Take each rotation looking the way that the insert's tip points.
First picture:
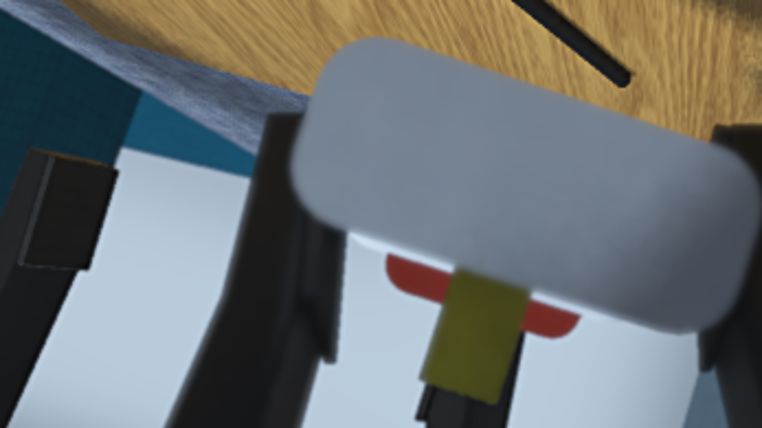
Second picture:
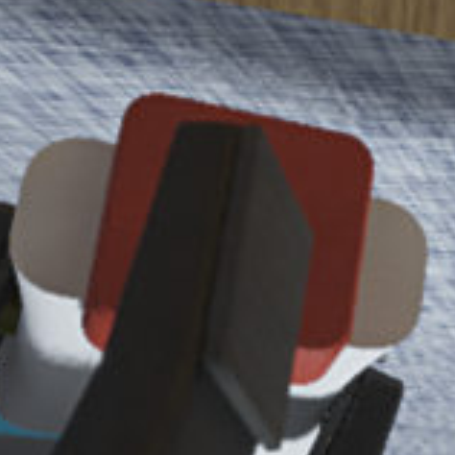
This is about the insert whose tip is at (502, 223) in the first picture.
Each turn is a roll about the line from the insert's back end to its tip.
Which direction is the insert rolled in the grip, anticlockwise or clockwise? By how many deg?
Clockwise, 17 degrees
